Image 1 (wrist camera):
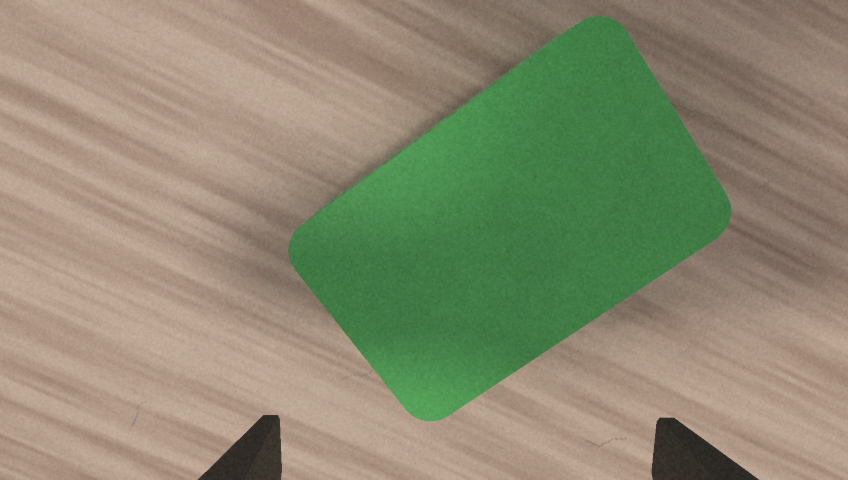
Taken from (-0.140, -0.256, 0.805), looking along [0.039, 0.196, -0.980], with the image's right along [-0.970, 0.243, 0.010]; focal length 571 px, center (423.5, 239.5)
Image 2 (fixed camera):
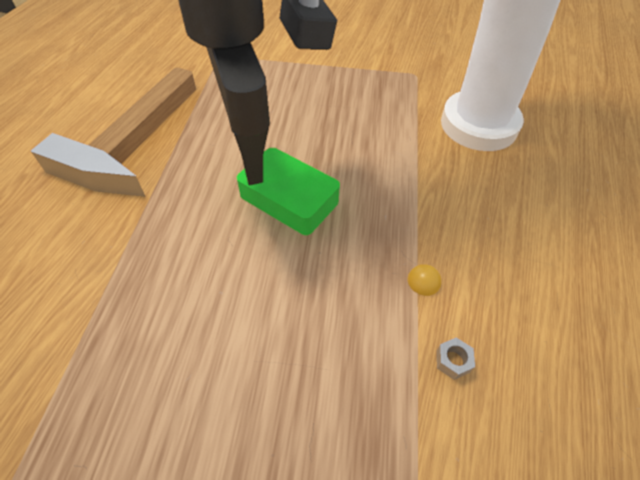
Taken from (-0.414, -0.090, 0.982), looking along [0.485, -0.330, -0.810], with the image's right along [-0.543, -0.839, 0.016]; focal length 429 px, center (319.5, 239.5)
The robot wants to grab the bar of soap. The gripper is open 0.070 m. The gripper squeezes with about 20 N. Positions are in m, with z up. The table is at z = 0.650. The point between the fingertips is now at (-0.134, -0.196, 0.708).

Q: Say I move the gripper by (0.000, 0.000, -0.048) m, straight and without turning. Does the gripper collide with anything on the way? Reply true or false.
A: false

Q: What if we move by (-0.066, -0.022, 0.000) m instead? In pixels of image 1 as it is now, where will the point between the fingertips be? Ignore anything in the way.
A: (806, 249)

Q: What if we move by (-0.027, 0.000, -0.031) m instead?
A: (566, 348)
